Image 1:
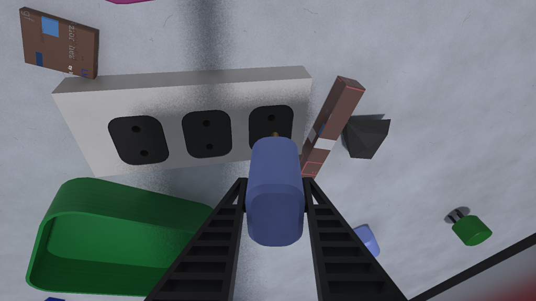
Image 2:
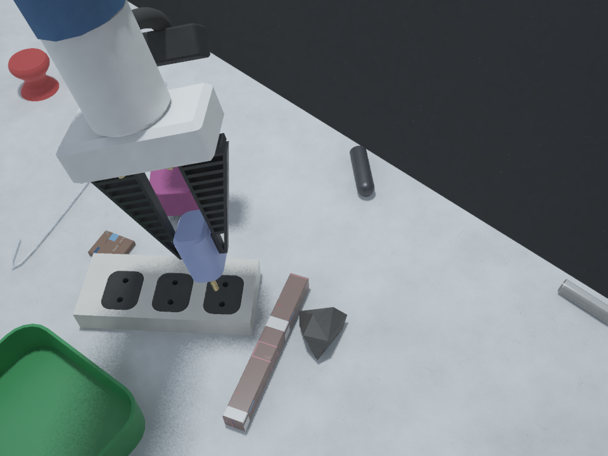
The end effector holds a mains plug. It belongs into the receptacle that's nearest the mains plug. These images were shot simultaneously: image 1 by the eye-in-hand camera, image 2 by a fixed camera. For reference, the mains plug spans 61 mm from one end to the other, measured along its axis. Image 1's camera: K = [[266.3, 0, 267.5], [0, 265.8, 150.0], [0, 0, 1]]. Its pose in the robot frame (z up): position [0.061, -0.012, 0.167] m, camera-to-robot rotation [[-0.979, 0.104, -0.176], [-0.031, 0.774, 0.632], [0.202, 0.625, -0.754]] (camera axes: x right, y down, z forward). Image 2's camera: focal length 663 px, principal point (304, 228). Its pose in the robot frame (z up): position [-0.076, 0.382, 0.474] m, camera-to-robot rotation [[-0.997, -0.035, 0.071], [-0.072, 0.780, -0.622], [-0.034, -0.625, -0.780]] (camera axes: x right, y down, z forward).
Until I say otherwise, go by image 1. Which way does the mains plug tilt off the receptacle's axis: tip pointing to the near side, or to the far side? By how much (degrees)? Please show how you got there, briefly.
Tip at (275, 147)
50 mm back along its center line: (275, 203)
If it were straight, that would be at (297, 211)
The difference has a component of 11.7 px to the near side
At about 1.27 px/mm, that's 11.7 / 1.27 = 9.2 mm
Its back end leans asin(9.2 / 50) = 11° that way, so its tip points to the far side
=> 11° to the far side

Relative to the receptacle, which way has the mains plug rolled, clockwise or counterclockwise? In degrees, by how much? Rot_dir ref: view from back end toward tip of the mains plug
2° counterclockwise

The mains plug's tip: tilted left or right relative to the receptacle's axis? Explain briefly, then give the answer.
Tip at (275, 147)
50 mm back along its center line: (275, 203)
If it were straight, that would be at (297, 211)
The difference has a component of 18.4 px left
At about 2.09 px/mm, that's 18.4 / 2.09 = 8.8 mm
Its back end leans asin(8.8 / 50) = 10° that way, so its tip points right
=> right
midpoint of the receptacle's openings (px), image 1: (270, 129)
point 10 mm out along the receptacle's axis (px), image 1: (274, 138)
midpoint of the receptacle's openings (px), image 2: (223, 294)
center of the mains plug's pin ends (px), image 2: (218, 280)
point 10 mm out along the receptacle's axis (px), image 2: (222, 287)
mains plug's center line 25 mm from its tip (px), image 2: (207, 258)
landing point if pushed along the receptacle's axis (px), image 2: (221, 293)
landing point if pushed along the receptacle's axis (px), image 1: (268, 129)

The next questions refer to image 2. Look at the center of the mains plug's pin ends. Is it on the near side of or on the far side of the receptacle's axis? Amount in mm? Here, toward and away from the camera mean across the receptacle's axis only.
0.6 mm to the far side
